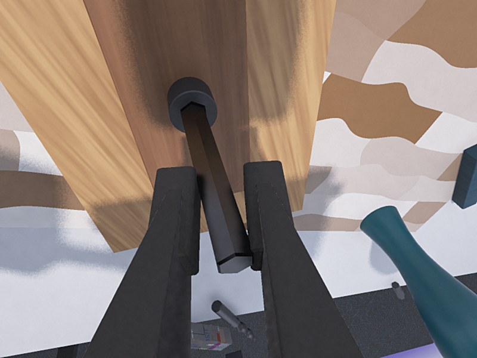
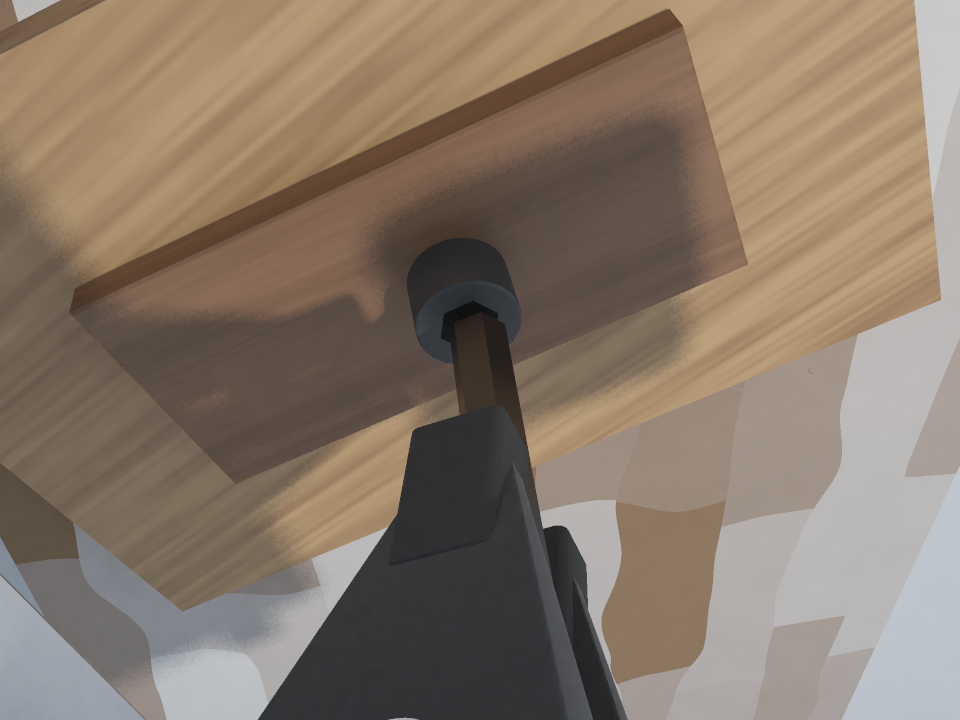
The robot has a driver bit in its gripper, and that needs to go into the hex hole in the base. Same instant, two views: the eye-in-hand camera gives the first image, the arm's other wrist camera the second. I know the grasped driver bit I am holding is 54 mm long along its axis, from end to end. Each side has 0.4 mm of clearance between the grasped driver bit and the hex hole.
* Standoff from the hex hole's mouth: 0.24 cm
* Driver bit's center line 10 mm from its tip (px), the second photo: [484, 379]
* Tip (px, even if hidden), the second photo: [477, 331]
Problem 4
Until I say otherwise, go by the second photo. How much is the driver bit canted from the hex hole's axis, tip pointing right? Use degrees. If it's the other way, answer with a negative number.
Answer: 4
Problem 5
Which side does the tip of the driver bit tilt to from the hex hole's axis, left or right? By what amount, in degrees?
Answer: 4 degrees right
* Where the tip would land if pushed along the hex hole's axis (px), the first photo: [192, 111]
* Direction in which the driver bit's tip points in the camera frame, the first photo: [-0.27, -0.71, 0.65]
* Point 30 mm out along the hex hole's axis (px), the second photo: [507, 472]
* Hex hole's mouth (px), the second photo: [469, 325]
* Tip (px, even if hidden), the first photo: [193, 115]
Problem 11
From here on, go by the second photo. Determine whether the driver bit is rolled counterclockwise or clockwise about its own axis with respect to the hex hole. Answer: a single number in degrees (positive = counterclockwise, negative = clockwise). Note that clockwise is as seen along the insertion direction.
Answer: 0
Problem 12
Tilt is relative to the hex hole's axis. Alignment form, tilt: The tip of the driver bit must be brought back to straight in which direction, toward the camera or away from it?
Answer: The tip must be brought back 2° away from the camera.
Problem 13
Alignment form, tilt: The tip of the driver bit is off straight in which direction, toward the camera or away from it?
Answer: The tip is off straight by 2° toward the camera.
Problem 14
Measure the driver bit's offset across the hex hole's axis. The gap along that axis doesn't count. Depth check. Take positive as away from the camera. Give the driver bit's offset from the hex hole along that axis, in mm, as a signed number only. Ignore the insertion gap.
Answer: -0.6
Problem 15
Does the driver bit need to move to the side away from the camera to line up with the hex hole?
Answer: Yes
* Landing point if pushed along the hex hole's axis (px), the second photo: [474, 321]
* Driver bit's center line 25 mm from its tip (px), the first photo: [207, 166]
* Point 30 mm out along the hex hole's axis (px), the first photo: [208, 170]
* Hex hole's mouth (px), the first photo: [193, 114]
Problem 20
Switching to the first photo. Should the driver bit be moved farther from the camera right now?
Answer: Yes
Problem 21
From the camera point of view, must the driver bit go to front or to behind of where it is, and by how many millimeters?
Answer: To behind, 1.1 mm
